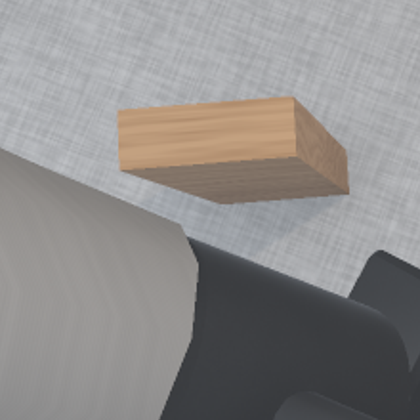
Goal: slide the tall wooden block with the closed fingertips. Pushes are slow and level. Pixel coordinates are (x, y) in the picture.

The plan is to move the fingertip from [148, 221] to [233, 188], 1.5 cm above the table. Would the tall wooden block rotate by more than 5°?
No
